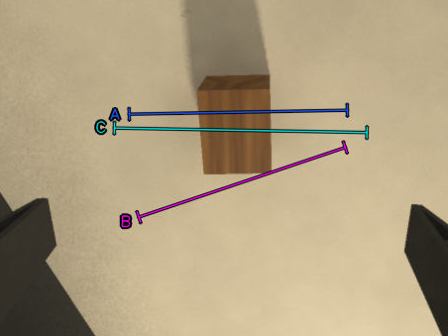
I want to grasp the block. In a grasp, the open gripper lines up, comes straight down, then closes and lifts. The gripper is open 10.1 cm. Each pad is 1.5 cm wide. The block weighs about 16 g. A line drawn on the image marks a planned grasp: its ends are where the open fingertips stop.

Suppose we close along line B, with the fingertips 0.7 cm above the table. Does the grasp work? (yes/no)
no
